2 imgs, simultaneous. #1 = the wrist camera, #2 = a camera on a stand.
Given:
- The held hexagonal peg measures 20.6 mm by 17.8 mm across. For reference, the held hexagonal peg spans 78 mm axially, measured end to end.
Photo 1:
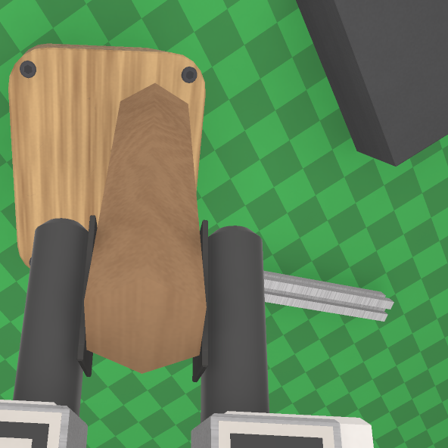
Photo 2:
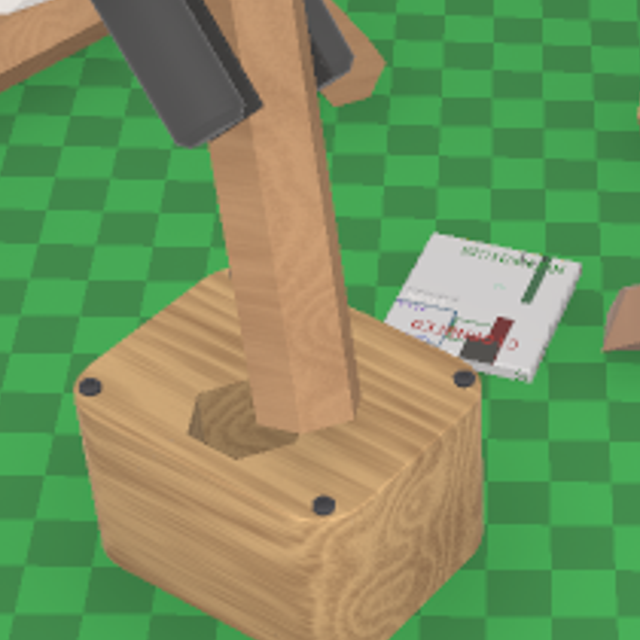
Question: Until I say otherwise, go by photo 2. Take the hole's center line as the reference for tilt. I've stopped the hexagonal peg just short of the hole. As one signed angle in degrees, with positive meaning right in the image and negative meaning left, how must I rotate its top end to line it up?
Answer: 3°

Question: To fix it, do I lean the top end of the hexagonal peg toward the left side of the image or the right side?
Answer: Right side

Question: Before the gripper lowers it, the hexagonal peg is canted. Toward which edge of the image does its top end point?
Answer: Left

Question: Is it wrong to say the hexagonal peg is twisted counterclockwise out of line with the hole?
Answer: No

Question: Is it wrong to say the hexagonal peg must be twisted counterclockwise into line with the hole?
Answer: Yes

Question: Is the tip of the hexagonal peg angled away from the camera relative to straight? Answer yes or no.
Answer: no

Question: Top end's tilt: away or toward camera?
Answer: away

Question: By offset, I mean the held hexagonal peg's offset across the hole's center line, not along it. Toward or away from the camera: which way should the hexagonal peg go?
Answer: Away from the camera

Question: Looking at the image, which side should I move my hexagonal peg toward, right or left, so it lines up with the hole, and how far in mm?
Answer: Left, 11.6 mm

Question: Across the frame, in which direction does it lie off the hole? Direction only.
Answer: right
